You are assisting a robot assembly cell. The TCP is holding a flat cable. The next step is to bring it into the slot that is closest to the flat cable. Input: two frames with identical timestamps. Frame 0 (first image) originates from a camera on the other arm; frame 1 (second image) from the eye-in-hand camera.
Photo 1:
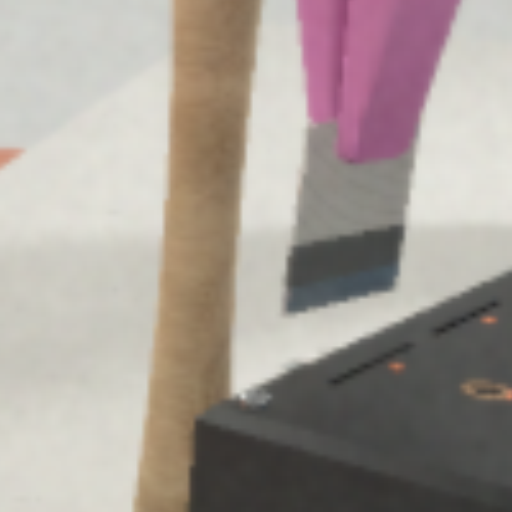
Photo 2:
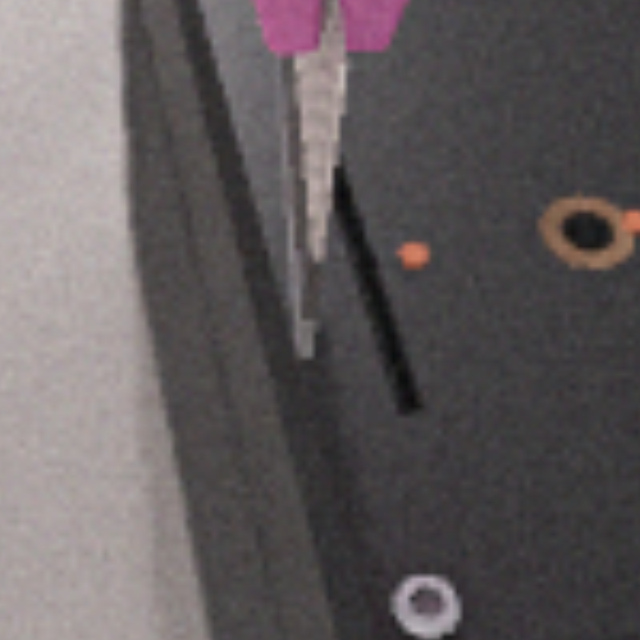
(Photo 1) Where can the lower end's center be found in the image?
(340, 301)

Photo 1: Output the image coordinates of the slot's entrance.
(372, 362)

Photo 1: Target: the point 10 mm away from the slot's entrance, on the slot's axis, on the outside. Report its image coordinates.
(380, 295)

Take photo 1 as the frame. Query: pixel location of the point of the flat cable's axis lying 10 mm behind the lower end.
(350, 233)

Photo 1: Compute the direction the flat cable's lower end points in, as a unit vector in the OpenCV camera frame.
[-0.09, 0.92, 0.39]

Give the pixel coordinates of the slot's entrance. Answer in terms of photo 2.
(364, 264)

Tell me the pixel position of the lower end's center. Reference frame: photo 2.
(292, 209)

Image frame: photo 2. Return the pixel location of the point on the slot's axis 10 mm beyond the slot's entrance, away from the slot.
(373, 173)

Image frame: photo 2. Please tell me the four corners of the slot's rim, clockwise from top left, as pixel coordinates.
(315, 140), (332, 138), (422, 409), (402, 412)

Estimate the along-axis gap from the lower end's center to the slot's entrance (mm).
7.9

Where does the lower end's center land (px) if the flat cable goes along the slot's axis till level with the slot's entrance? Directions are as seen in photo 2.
(289, 281)

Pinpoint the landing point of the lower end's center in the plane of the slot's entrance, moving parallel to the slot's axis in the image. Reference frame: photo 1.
(334, 354)

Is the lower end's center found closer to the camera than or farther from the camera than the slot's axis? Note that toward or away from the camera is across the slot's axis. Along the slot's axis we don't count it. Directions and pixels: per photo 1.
Farther

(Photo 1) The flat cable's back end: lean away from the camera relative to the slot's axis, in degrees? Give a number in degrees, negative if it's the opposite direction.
-1

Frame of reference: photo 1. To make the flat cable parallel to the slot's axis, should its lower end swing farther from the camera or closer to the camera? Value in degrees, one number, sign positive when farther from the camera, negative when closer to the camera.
-1

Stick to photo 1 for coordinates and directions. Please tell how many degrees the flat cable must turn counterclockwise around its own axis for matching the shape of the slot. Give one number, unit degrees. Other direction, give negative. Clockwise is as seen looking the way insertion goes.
9

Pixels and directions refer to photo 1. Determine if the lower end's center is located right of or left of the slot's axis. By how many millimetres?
5.5 mm left

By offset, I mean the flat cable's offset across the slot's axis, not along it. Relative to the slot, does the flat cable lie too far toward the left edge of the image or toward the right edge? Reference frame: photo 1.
It lies too far toward the left edge.

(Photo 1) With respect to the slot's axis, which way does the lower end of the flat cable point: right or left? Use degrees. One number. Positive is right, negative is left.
-2

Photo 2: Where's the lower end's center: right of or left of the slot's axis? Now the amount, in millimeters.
5.5 mm left

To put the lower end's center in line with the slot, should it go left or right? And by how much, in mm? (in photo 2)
5.5 mm right
